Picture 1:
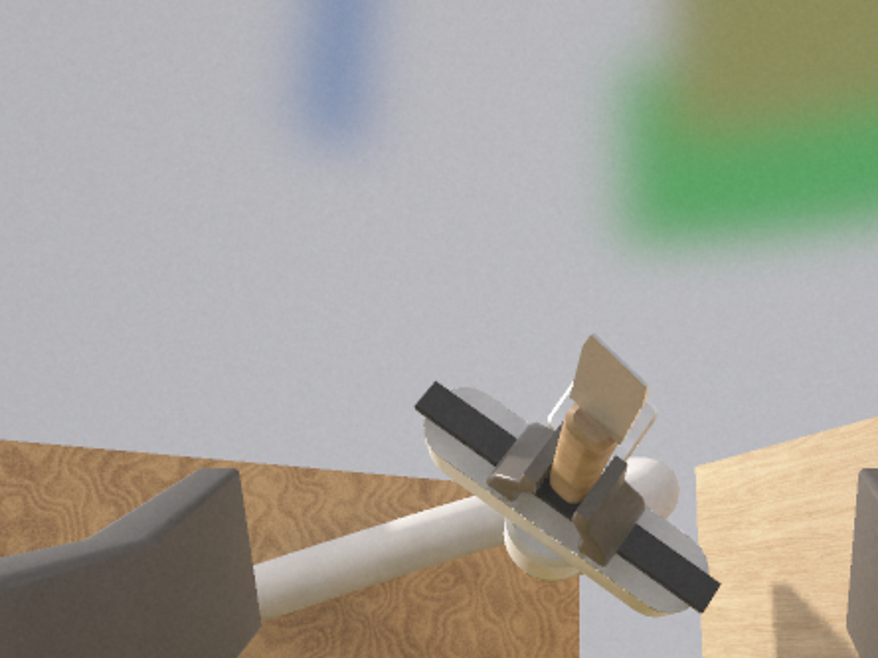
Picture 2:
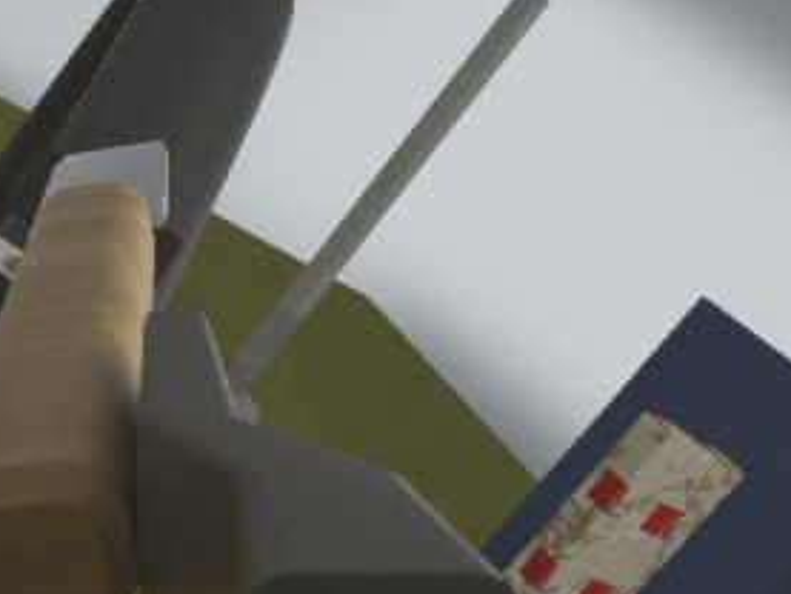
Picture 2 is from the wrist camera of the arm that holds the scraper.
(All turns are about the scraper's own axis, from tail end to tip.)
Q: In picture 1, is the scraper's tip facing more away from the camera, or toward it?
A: Toward
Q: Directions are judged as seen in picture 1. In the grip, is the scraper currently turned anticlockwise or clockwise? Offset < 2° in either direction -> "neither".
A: Clockwise
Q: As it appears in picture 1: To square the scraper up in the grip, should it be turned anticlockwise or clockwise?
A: Anticlockwise
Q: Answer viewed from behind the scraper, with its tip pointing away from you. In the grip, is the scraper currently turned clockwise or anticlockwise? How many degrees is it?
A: Anticlockwise, 9°
